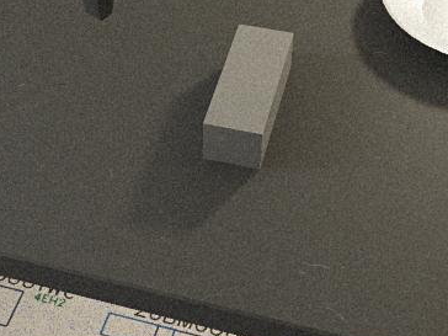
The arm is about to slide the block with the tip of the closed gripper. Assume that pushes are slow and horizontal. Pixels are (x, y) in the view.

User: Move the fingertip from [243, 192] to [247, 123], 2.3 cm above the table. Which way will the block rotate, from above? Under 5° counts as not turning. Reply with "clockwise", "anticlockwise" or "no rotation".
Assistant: no rotation
